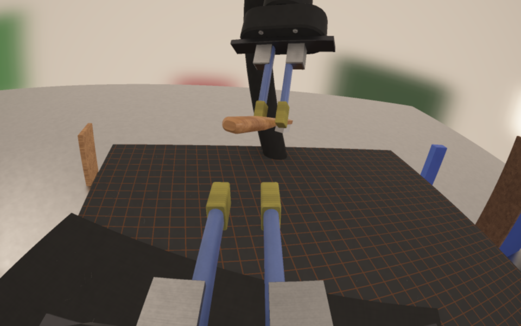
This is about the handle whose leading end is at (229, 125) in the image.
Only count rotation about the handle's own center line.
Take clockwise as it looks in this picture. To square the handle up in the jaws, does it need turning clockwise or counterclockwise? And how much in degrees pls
Counterclockwise, 12.2 degrees
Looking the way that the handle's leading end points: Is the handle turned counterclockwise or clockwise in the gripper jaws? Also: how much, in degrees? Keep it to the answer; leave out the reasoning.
Counterclockwise, 12.2 degrees
